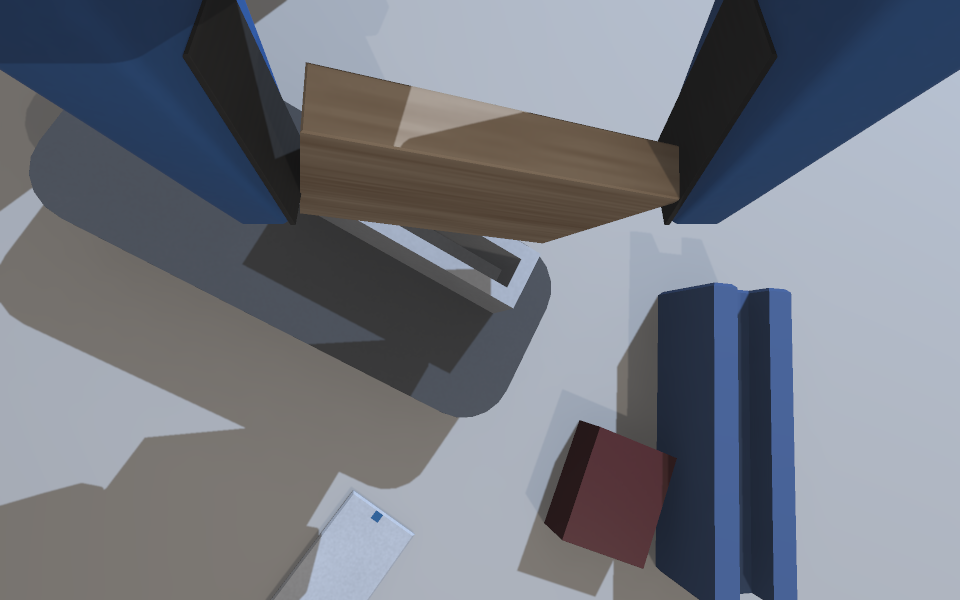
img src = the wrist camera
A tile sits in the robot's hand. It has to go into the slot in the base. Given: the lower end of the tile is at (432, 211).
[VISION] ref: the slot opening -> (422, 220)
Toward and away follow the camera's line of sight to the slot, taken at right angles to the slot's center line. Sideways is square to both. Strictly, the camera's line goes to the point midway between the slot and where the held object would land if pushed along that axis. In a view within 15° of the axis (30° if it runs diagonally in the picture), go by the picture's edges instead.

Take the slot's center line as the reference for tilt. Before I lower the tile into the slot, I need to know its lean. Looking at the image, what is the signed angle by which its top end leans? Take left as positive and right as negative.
-7°
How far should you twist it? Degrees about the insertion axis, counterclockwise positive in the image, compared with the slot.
-25
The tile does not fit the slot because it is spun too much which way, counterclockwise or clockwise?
counterclockwise
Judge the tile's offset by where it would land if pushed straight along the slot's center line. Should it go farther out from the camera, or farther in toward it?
Farther out from the camera, 2 mm.
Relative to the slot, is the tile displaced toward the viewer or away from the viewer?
Toward the viewer
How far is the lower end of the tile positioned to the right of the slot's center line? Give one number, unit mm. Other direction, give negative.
1
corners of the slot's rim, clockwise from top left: (332, 148), (521, 259), (507, 287), (314, 177)
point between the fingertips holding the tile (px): (479, 188)
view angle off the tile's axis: 19 deg
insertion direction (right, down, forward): [-0.24, 0.10, 0.97]
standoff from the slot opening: 13 mm
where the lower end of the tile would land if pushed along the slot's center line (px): (423, 229)
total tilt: 7 deg
